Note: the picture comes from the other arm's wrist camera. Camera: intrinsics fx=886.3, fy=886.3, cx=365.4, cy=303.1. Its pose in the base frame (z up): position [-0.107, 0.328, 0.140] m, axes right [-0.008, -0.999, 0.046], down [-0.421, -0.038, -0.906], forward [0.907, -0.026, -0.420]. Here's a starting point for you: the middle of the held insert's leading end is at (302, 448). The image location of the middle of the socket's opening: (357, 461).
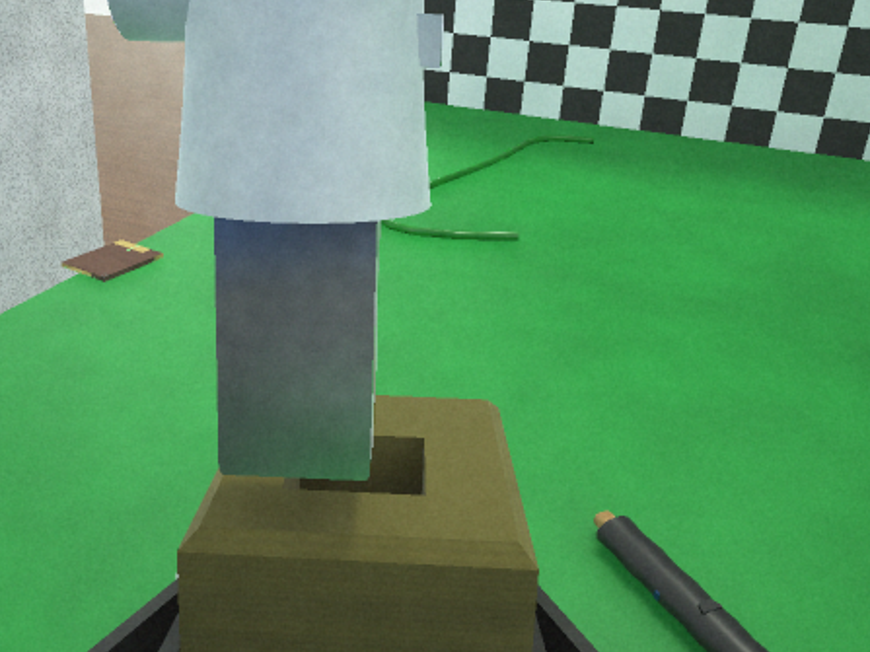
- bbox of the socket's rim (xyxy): [281, 432, 425, 495]
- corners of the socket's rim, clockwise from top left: (299, 432), (424, 437), (425, 495), (281, 488)
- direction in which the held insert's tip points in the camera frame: [-0.03, 0.97, 0.25]
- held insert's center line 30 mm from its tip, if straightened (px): (305, 68)
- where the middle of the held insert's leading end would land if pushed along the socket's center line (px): (301, 506)
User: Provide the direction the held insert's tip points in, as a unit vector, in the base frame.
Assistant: [-0.18, -0.02, -0.98]
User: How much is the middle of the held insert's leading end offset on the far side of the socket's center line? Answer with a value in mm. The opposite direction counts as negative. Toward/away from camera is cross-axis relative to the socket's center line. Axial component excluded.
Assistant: -8.8
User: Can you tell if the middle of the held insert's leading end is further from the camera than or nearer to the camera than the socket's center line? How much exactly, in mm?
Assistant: nearer, 8.8 mm
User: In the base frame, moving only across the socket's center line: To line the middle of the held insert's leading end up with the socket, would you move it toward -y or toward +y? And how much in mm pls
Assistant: -y, 4.7 mm
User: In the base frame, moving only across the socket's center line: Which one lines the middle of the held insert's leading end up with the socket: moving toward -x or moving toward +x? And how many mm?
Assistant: +x, 8.8 mm
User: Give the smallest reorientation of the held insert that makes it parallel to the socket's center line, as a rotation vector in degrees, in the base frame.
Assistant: [0, 0, 0]
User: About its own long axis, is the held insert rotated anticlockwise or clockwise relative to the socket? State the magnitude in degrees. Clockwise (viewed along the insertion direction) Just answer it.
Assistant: anticlockwise, 0.7 degrees
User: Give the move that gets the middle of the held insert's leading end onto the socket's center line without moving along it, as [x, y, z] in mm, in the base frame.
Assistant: [8.8, -4.7, -1.5]
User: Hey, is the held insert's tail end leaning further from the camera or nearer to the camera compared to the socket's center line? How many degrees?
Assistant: 0.0 degrees
